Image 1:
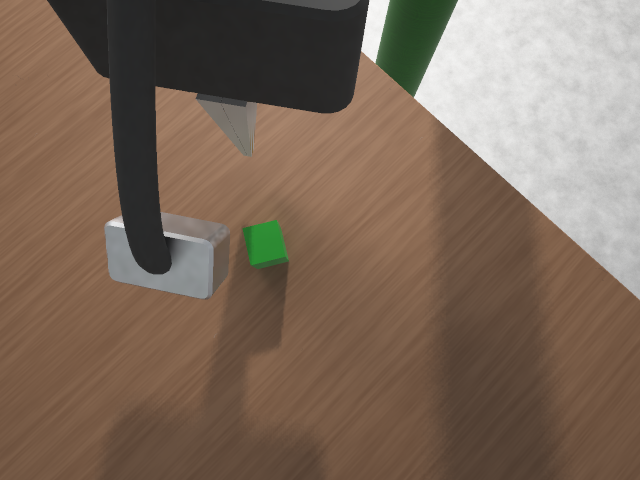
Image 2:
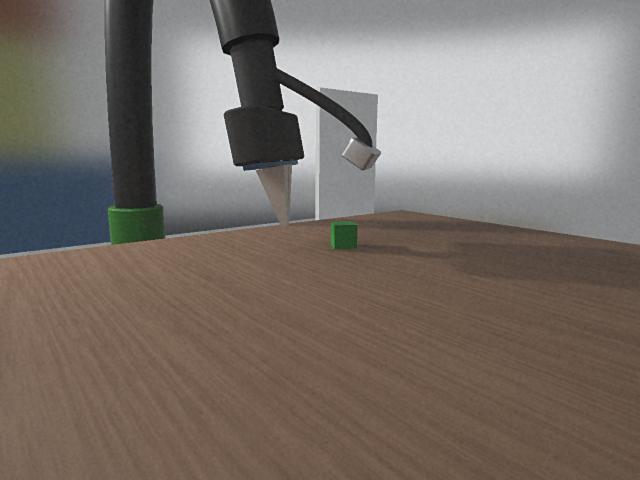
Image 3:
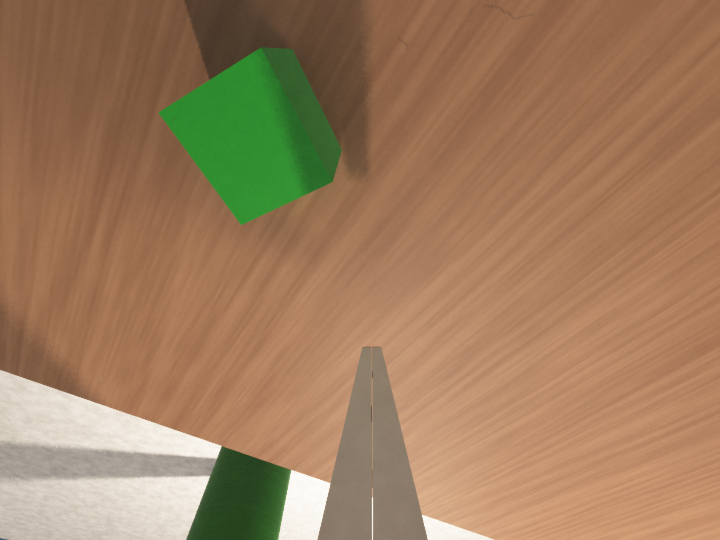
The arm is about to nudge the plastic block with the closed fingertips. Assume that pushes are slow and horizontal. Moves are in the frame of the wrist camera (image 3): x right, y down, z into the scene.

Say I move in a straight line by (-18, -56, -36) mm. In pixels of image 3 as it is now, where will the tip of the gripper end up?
(301, 147)

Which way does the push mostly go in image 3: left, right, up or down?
up

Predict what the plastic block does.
It slides, and turns counterclockwise by about 25° (seen from above).
